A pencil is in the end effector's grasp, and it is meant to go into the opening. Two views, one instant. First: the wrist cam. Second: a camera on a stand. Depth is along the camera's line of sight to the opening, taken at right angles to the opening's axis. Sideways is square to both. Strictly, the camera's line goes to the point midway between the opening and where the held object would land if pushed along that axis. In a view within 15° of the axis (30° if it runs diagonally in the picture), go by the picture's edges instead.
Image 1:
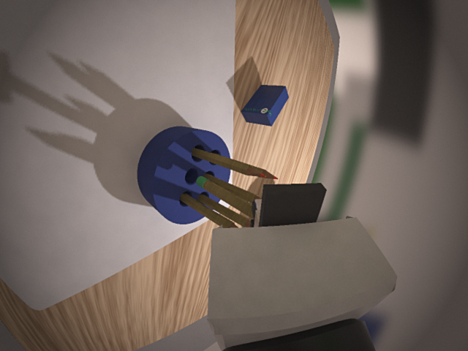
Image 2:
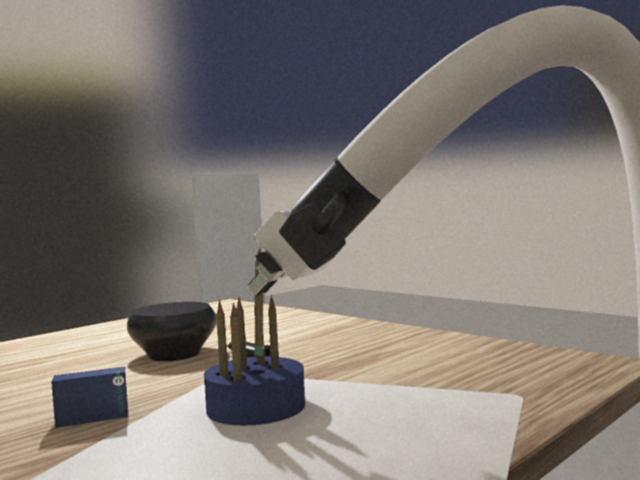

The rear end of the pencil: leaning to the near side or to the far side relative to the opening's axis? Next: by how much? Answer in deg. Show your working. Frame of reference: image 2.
If it were straight, the pencil would be seen about 75° from end-on
It's seen about 75° from end-on
Its rear end leans 75 - 75 = 0°
=> 0°

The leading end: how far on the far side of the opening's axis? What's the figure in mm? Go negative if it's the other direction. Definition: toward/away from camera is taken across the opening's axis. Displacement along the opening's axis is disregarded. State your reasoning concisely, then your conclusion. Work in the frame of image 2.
Image 2: leading end at (258, 355), opening at (257, 371)
Image 1: leading end at (199, 180), opening at (192, 176)
Let g be the gap along the axis, d the offset away from image 2's camera, and s the offset to the right in image 2
s ≈ 2.6 mm
In image 2 it looks 16.7 mm out along the axis: 0.96 g + 0.28 d = 16.7
In image 1 it looks 7.8 mm out along the axis: 0.67 g + 0.69 d - 0.27 s = 7.8
Solving: g = 19.3 mm, d = -6.4 mm
=> -6.4

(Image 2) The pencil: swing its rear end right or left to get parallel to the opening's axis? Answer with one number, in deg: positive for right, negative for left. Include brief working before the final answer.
Leading end at (258, 355)
50 mm back along its center line: (259, 307)
If it were straight, that would be at (255, 307)
The difference has a component of 3.1 px right
At about 0.98 px/mm, that's 3.1 / 0.98 = 3.2 mm
Its rear end leans asin(3.2 / 50) = 4° that way, so its leading end points left
=> -4

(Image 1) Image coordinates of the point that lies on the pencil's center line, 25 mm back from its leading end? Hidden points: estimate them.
(217, 191)

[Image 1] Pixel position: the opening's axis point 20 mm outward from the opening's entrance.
(204, 182)

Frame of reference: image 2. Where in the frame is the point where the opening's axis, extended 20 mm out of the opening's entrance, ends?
(256, 353)

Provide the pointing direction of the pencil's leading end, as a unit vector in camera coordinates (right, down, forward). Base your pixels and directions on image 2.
[-0.02, 1.00, 0.08]

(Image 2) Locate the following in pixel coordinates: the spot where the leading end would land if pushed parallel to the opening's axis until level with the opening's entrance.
(259, 373)

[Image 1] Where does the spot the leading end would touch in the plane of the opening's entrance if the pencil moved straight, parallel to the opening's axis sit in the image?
(187, 174)
